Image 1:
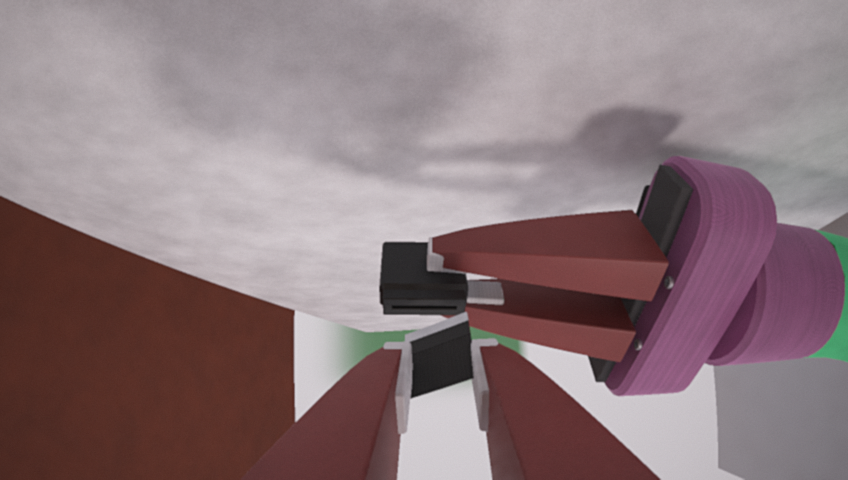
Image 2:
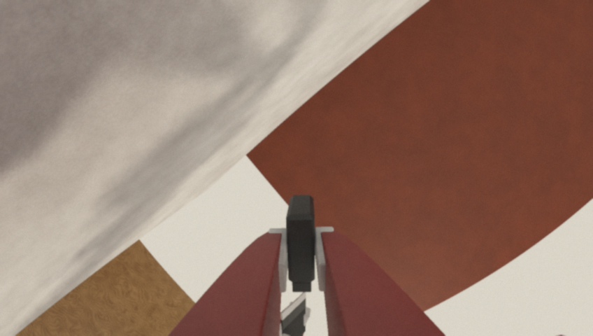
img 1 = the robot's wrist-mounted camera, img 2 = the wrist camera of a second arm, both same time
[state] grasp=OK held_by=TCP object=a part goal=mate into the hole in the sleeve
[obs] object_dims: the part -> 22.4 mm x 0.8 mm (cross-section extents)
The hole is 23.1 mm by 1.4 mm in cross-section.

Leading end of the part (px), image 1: (435, 324)
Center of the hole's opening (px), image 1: (424, 307)
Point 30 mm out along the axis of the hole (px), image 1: (427, 372)
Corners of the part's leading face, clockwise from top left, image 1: (405, 334), (465, 311), (466, 313), (406, 336)
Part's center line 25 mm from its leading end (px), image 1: (440, 383)
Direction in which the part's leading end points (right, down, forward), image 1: [-0.04, -0.54, 0.84]
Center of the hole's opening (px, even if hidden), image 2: (302, 275)
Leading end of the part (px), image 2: (294, 301)
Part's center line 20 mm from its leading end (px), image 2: (294, 332)
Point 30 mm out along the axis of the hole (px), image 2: (303, 324)
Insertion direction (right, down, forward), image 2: [-0.03, -0.99, -0.17]
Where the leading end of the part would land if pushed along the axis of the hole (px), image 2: (293, 279)
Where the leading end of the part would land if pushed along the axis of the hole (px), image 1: (433, 298)
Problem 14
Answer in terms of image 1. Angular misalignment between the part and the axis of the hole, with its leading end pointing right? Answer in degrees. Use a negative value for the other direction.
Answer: 0
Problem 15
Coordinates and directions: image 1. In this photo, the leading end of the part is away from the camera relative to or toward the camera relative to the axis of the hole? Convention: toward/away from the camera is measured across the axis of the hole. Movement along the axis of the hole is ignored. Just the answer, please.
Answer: Toward
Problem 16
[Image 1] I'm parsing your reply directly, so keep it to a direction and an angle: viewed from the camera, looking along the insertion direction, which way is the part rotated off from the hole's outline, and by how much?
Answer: counterclockwise 28°
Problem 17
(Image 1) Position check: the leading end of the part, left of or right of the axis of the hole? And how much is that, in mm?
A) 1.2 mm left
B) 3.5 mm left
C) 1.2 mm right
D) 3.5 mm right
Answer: D
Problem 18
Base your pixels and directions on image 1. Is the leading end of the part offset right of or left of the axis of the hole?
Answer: Right
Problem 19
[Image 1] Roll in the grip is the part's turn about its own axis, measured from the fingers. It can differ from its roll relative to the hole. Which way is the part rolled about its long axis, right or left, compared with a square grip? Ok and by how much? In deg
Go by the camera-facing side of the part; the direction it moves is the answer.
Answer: Left, 23°
